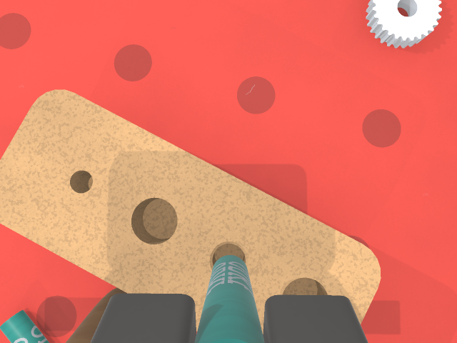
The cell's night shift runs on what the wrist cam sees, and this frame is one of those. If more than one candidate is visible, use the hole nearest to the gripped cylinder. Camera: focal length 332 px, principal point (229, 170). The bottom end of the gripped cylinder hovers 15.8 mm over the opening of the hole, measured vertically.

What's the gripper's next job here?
It's lined up and straight, so slide it straight in.

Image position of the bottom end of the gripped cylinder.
(229, 273)

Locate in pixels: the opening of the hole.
(229, 260)

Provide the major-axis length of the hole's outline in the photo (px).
34

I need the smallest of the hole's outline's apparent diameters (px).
33

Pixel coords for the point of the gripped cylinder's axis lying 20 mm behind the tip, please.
(229, 296)

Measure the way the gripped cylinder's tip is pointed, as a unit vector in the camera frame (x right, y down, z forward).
[0.00, 0.08, 1.00]

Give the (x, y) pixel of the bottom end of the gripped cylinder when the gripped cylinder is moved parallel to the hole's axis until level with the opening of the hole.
(230, 261)
